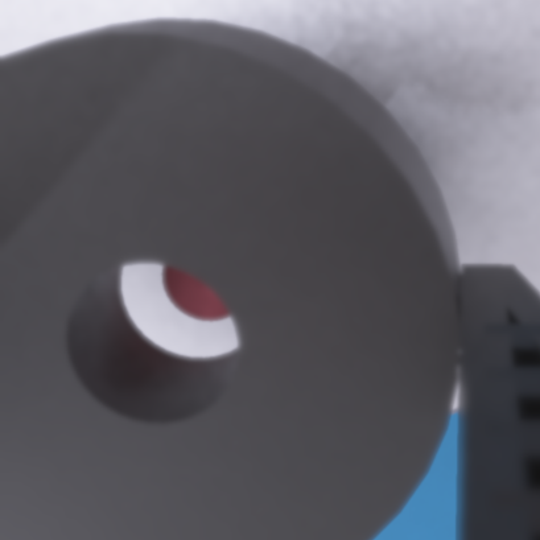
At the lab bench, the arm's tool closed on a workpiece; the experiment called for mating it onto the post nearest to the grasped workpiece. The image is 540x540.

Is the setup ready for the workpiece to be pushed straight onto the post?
Yes. It's lined up and straight, so slide it straight on.
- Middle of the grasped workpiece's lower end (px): [195, 288]
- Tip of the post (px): [206, 279]
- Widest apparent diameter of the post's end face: 91 px
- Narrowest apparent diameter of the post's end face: 83 px
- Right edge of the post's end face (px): [251, 279]
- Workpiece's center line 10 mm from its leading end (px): [162, 332]
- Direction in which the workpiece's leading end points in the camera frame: [-0.01, -0.28, 0.96]
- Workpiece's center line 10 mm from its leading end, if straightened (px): [162, 332]
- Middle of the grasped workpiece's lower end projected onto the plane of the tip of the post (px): [199, 283]
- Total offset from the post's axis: 0.7 mm
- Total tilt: 0 deg
